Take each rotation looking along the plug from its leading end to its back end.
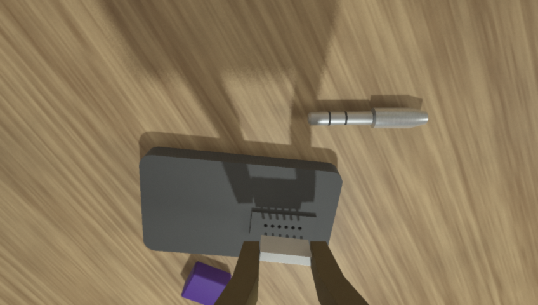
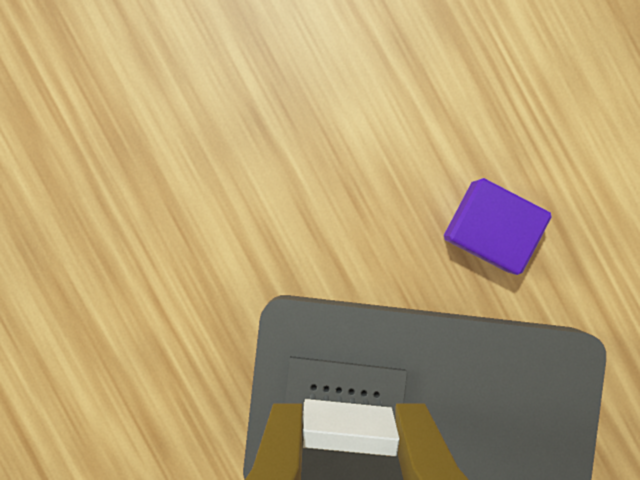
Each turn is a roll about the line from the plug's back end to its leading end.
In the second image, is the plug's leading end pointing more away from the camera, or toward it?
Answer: Away

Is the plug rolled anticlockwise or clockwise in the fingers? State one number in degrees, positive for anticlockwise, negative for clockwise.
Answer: 6

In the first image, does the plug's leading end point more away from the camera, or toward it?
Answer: Away
